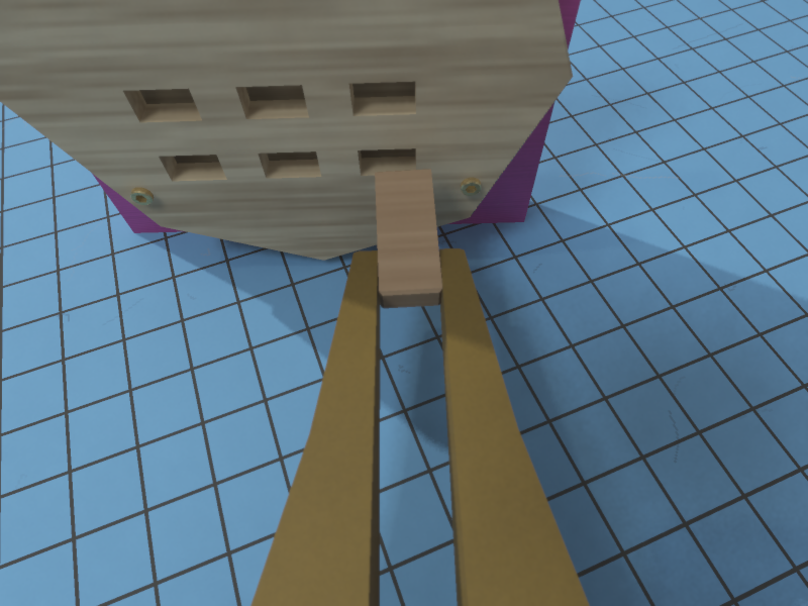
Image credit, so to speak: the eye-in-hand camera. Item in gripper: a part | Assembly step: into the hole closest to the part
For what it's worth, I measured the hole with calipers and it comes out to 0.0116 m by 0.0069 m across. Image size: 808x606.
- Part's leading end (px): x=403, y=179
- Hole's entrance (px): x=387, y=162
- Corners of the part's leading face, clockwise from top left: x=377, y=171, x=428, y=169, x=427, y=185, x=379, y=188
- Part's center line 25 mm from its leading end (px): x=410, y=288
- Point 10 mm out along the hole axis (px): x=387, y=199
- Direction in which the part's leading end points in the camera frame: [-0.05, -0.90, 0.44]
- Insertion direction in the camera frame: [-0.02, -0.85, 0.53]
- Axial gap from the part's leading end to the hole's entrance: 3.8 mm
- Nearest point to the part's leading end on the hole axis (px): x=387, y=175
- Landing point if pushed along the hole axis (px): x=402, y=165
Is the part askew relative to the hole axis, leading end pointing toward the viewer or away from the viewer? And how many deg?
Toward, 6°
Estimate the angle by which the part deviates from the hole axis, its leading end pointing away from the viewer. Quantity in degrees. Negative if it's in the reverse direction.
-6
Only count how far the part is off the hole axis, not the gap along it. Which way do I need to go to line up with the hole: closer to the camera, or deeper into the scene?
Closer to the camera.
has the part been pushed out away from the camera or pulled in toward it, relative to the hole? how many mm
pushed out away from the camera, 0.9 mm
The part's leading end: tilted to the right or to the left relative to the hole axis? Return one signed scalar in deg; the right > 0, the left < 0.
-2
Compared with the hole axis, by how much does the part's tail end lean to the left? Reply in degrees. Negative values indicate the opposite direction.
-2
